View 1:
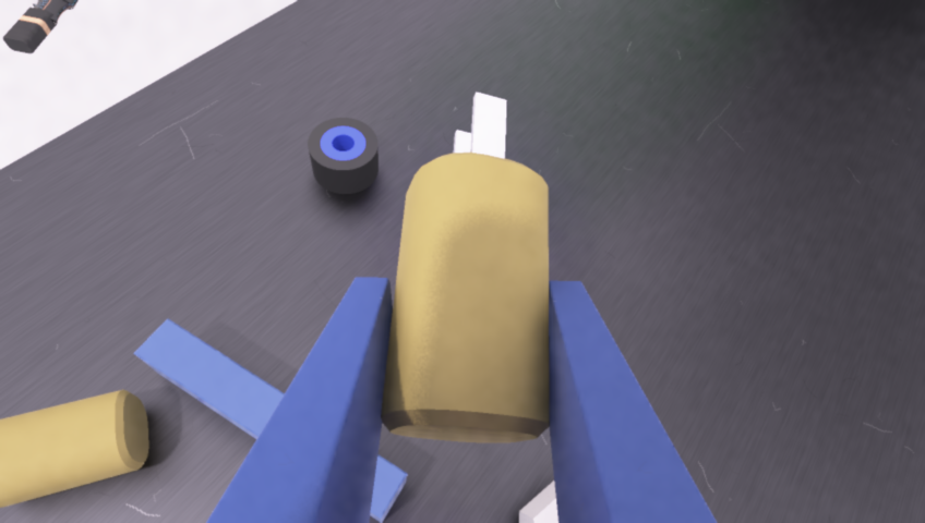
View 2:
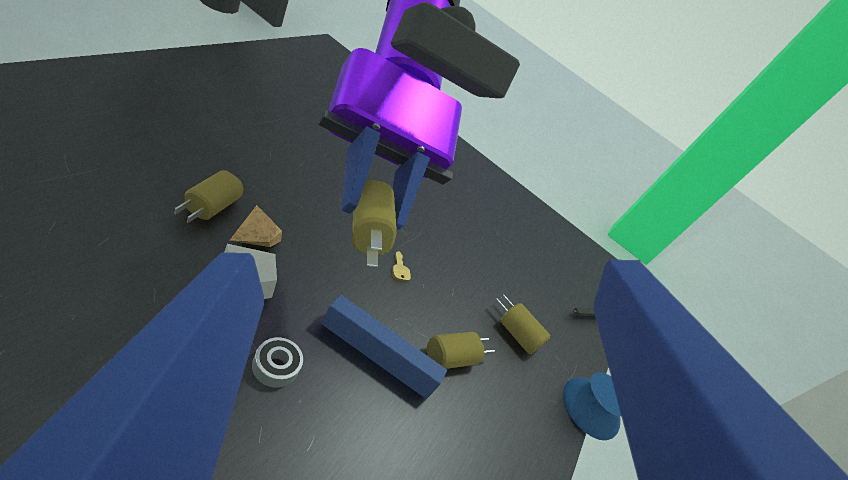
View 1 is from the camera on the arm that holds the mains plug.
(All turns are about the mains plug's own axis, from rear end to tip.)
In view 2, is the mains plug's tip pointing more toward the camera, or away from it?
Toward
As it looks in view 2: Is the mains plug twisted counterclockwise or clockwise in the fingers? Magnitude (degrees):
18° counterclockwise
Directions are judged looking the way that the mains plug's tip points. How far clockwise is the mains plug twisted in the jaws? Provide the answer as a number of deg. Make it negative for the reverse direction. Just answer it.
18
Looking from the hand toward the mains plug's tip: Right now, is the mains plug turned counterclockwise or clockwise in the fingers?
Clockwise
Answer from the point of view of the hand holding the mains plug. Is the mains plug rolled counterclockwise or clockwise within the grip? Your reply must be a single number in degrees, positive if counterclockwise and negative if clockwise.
-18
